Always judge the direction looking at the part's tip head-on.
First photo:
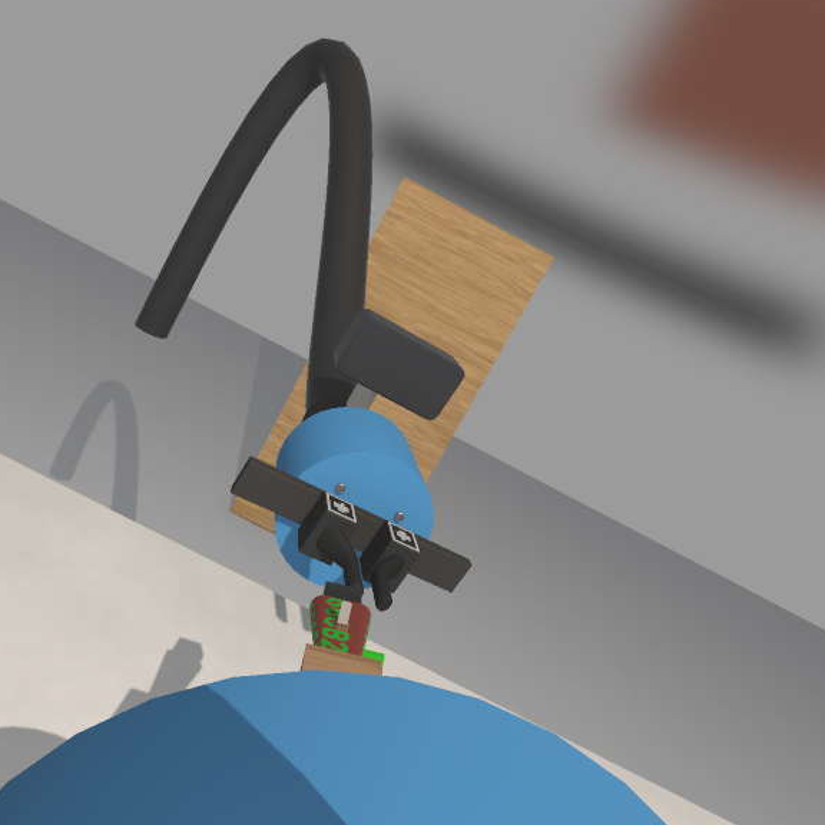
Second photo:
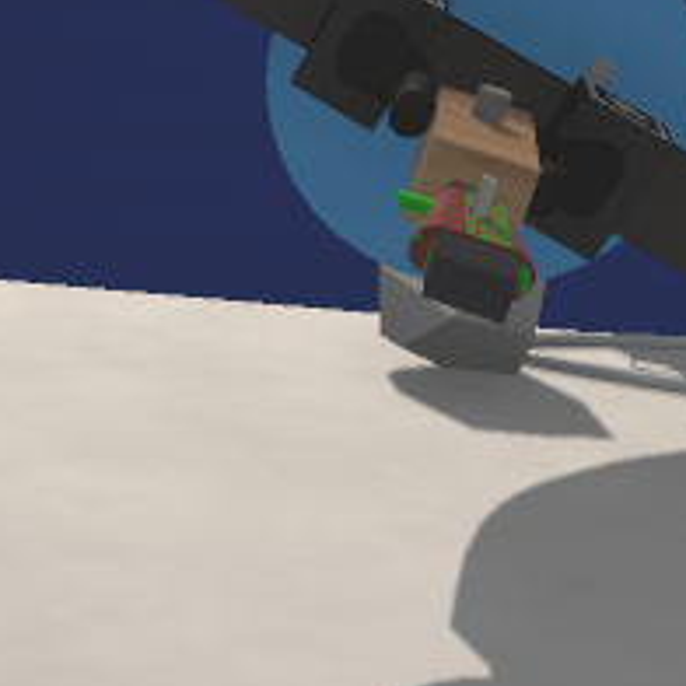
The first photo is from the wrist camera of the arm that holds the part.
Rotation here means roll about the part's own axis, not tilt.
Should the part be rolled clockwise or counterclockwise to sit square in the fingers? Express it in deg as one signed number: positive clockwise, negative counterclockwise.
13.3
